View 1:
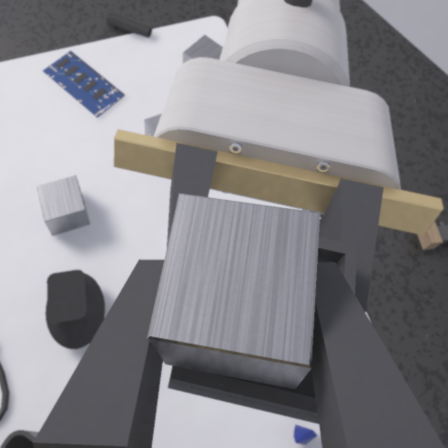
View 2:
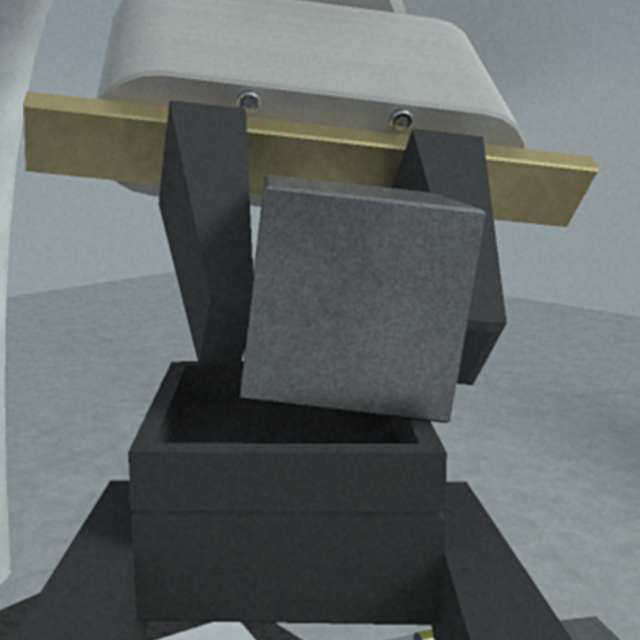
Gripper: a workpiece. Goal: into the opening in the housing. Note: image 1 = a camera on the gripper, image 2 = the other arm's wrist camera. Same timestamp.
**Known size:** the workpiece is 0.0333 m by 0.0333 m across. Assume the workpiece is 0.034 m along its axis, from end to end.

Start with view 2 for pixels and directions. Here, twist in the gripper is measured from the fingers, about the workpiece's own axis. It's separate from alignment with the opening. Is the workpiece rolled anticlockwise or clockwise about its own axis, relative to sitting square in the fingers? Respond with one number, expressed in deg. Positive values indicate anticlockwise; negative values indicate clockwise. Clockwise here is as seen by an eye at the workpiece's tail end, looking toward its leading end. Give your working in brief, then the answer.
Across its leading end, its midline runs from (245, 368) to (424, 390)
Square in the fingers, that would run from (246, 372) to (421, 385)
So it's rolled about 8° clockwise
So: -8
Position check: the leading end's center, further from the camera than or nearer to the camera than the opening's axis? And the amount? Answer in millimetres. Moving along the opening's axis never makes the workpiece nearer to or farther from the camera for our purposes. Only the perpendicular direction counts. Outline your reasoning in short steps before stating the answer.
View 2: leading end at (334, 379), opening at (284, 398)
View 1: leading end at (238, 310), opening at (270, 306)
Let g be the gap along the axis, d the offset away from view 2's camera, and s the offset to the right in view 2
s ≈ 8.9 mm
In view 2 it looks 3.4 mm out along the axis: 0.94 g + 0.33 d - 0.01 s = 3.4
In view 1 it looks -6.7 mm out along the axis: 0.29 g - 0.83 d - 0.47 s = -6.7
Solving: g = 2.4 mm, d = 3.9 mm
So: Further, 3.9 mm
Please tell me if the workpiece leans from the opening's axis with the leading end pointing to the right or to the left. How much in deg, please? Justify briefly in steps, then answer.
Leading end at (334, 379)
30 mm back along its center line: (358, 214)
If it were straight, that would be at (334, 212)
The difference has a component of 23.9 px to the right
At about 5.84 px/mm, that's 23.9 / 5.84 = 4.1 mm
Its tail end leans asin(4.1 / 30) = 8° that way, so its leading end points to the left
So: Left, 8 deg
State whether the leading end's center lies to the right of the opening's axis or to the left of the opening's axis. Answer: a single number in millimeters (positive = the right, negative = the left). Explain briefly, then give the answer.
Leading end at (334, 379), opening at (284, 398)
Gap along the axis ≈ 2.4 mm
Pushed straight in, it lands at (334, 391)
Its miss has a component of 50.4 px to the right
Scale that way ≈ 5.63 px/mm
Offset = 50.4 / 5.63 = 9.0 mm
So: +9.0
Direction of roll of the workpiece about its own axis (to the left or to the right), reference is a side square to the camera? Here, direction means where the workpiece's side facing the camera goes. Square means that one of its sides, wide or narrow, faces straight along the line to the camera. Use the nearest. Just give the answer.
Right
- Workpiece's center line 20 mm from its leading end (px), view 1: (238, 289)
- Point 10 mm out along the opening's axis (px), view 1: (278, 297)
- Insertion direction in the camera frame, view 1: [-0.07, 0.53, 0.84]
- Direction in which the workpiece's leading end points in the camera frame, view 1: [0.06, 0.55, 0.83]
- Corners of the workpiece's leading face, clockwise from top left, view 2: (247, 344), (407, 363), (445, 423), (243, 399)
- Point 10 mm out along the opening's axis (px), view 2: (283, 343)
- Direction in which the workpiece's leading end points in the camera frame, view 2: [-0.11, 0.98, 0.18]
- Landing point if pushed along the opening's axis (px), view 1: (236, 312)
